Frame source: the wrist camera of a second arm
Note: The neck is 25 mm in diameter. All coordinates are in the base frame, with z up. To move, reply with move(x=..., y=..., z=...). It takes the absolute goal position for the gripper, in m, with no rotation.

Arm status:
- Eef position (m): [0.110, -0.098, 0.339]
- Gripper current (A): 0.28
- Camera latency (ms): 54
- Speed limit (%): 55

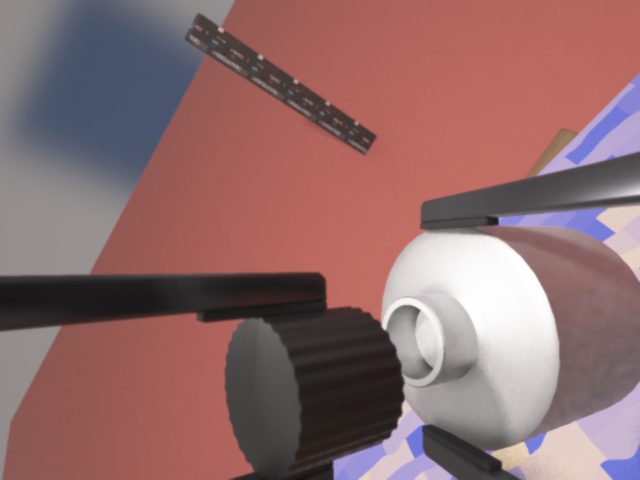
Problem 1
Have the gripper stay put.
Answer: move(x=0.110, y=-0.098, z=0.339)
